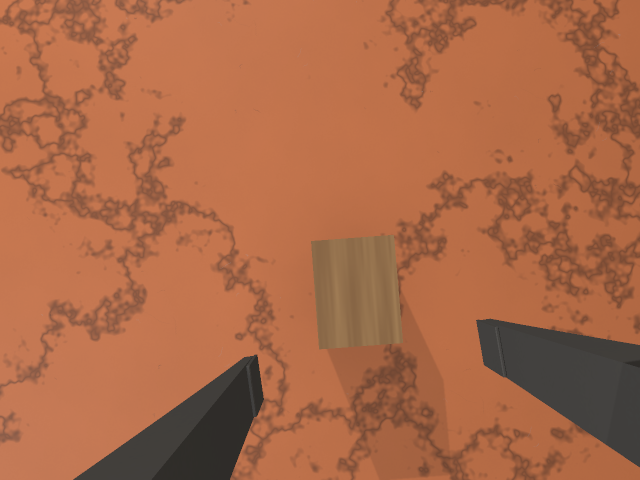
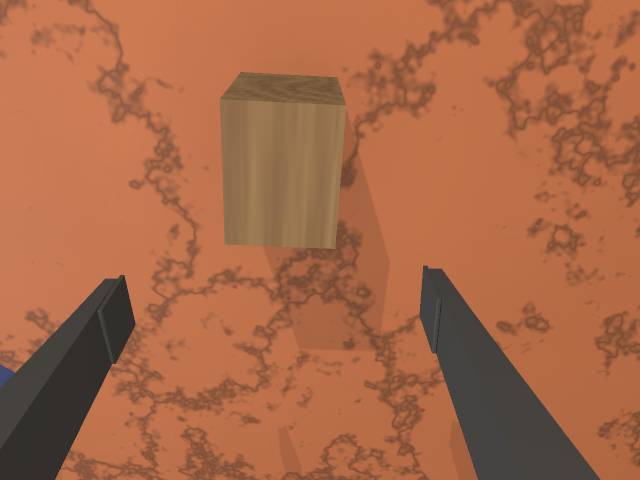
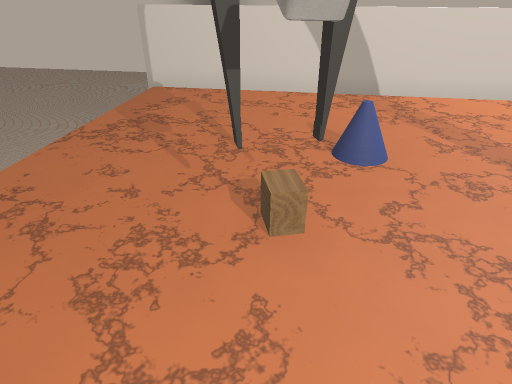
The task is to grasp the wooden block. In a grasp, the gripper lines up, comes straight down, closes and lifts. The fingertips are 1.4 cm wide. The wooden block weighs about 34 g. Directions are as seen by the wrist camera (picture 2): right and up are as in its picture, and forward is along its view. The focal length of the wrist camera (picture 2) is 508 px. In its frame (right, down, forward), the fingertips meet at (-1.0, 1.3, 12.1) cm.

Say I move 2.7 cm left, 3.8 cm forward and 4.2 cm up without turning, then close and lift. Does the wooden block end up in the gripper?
No
